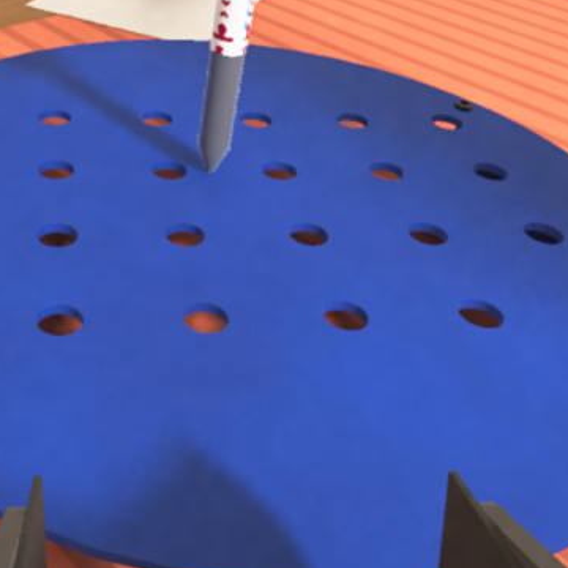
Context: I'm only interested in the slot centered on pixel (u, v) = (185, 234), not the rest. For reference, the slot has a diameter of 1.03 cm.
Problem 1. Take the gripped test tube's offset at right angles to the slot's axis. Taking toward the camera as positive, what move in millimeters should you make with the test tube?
33.1 mm
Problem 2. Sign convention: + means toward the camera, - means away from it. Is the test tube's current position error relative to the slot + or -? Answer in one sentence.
The error is -.
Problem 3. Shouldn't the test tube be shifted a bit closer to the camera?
Yes
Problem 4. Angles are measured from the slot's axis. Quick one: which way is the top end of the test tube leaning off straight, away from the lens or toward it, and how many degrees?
Toward the lens, 2°
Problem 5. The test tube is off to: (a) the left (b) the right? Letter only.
b
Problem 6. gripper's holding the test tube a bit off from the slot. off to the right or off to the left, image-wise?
to the right
